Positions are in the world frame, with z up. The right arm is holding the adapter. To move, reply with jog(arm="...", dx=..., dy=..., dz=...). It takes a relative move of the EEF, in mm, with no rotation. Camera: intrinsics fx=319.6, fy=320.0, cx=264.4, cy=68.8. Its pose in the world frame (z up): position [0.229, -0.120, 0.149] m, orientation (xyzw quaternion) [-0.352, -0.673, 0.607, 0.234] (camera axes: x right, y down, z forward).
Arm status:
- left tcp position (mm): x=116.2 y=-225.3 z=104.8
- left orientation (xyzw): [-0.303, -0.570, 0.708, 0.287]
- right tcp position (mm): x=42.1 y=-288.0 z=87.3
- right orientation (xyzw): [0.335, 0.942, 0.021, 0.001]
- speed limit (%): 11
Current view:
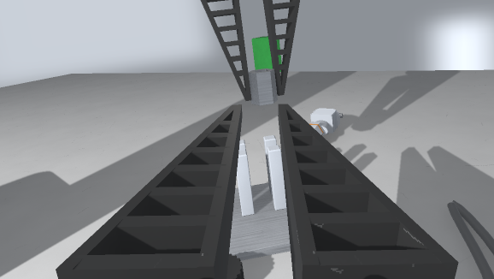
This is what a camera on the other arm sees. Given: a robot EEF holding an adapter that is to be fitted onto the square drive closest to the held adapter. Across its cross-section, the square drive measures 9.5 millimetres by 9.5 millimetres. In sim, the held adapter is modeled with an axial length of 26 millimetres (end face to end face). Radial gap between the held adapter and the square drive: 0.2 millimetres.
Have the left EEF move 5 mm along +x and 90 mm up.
jog(arm="left", dx=5.0, dy=0.0, dz=90.0)
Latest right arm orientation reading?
[0.335, 0.942, 0.021, 0.001]
